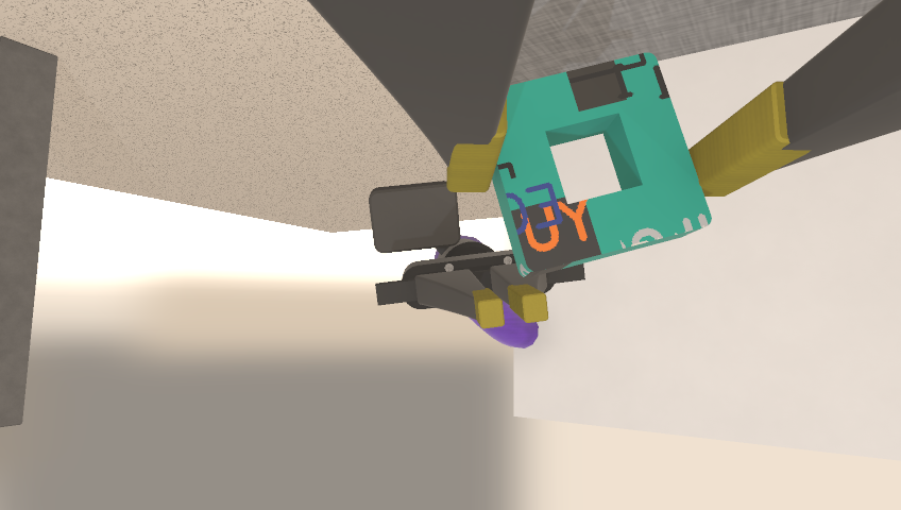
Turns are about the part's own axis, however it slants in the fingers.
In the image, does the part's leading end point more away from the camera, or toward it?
away
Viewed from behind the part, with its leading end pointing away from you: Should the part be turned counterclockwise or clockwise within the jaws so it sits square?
clockwise
